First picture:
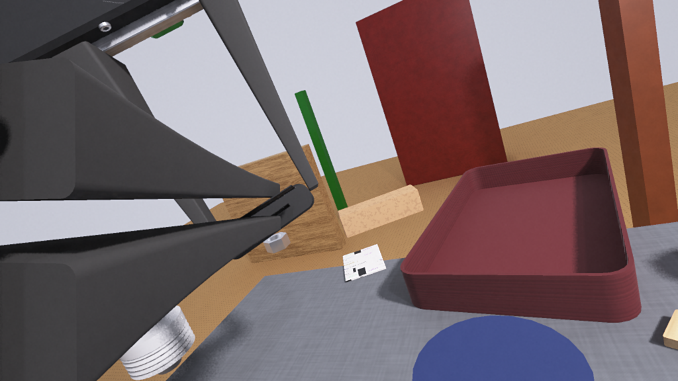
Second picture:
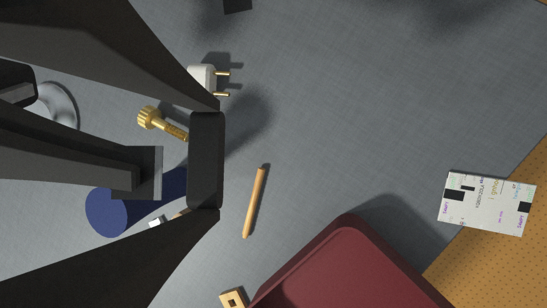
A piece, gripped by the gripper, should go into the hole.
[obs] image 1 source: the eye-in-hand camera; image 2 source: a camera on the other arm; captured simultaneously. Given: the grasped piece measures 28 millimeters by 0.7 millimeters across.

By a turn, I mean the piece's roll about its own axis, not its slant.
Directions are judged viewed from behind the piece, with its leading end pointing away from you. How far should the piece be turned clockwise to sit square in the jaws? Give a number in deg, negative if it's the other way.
32
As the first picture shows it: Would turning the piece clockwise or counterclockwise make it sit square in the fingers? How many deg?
Clockwise, 32°
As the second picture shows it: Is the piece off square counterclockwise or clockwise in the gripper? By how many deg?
Clockwise, 32°
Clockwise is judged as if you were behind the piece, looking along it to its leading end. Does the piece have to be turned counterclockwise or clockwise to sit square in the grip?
Clockwise
